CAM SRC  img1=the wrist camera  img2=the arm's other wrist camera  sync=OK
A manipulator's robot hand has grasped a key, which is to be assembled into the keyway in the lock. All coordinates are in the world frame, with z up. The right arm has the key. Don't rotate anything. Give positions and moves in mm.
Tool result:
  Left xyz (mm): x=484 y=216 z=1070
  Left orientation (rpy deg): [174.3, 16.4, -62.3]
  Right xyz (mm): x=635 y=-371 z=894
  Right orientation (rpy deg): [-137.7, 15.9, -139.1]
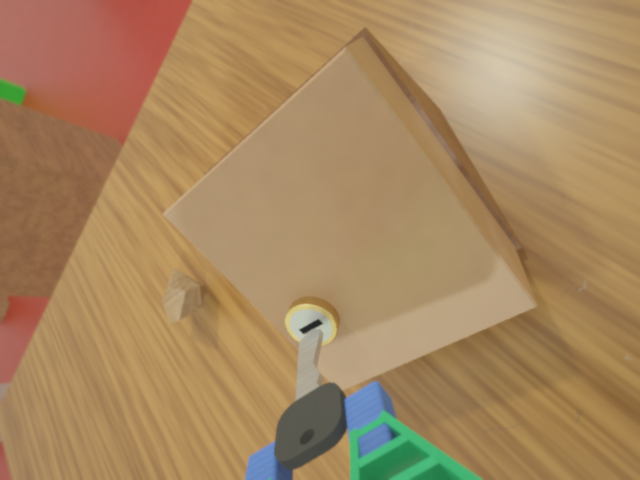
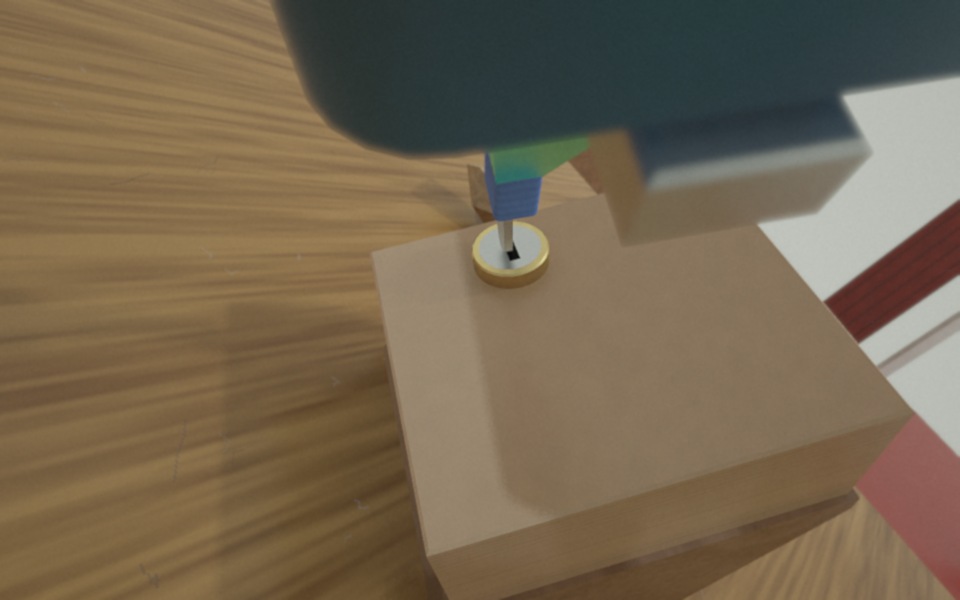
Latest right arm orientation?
[-137.7, 15.9, -139.1]

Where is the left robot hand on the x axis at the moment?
484 mm
